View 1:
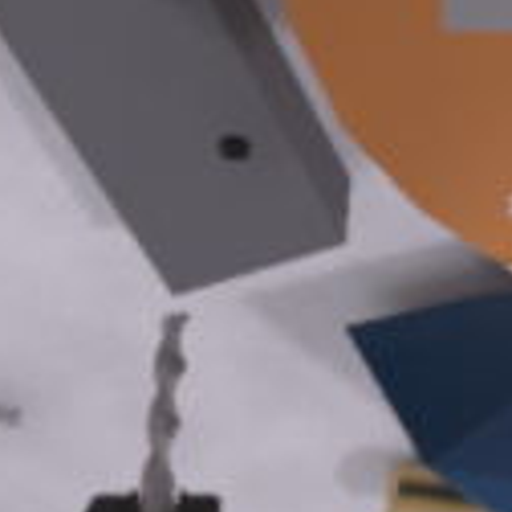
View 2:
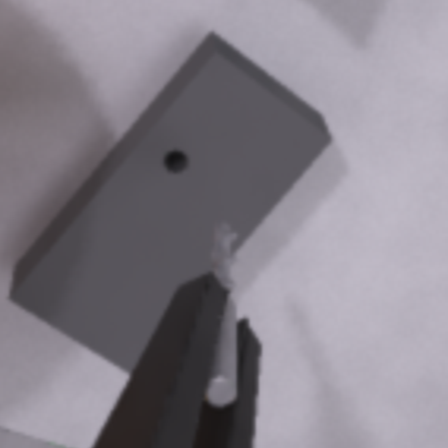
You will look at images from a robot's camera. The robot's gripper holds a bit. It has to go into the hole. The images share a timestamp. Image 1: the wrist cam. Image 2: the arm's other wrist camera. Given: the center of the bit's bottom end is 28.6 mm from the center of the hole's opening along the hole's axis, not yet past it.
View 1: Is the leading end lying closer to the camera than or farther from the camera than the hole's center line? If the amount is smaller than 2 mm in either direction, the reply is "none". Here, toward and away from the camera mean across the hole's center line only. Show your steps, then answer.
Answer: View 1: leading end at (175, 318), hole at (233, 148)
View 2: leading end at (225, 229), hole at (176, 162)
Let g be the gap along the axis, d the offset away from view 1's camera, and s the offset to the right in view 1
s ≈ -3.6 mm
In view 1 it looks 22.3 mm out along the axis: 0.6 g + 0.8 d + 0.01 s = 22.3
In view 2 it looks 7.0 mm across the axis (right is positive): 0.98 d - 0.22 s = 7.0
Solving: g = 28.8 mm, d = 6.3 mm
Answer: farther

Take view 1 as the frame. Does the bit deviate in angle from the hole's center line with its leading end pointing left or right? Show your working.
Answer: Leading end at (175, 318)
30 mm back along its center line: (157, 489)
If it were straight, that would be at (141, 498)
The difference has a component of 14.5 px right
At about 8.99 px/mm, that's 14.5 / 8.99 = 1.6 mm
Its tail end leans asin(1.6 / 30) = 3° that way, so its leading end points left
Answer: left

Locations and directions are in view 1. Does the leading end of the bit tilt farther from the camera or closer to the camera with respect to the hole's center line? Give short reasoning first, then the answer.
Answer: Leading end at (175, 318)
30 mm back along its center line: (157, 489)
If it were straight, that would be at (141, 498)
The difference has a component of 11.0 px closer to the camera
At about 5.95 px/mm, that's 11.0 / 5.95 = 1.8 mm
Its tail end leans asin(1.8 / 30) = 3° that way, so its leading end points farther from the camera
Answer: farther
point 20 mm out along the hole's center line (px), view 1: (217, 241)
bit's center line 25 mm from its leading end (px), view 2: (223, 290)
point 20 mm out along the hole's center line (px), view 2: (179, 202)
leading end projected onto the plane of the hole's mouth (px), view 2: (215, 169)
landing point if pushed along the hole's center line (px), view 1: (201, 179)

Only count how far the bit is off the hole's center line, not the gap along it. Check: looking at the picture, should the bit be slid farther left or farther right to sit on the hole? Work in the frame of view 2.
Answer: Farther left

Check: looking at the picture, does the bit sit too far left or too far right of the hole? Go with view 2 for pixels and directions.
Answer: Too far right
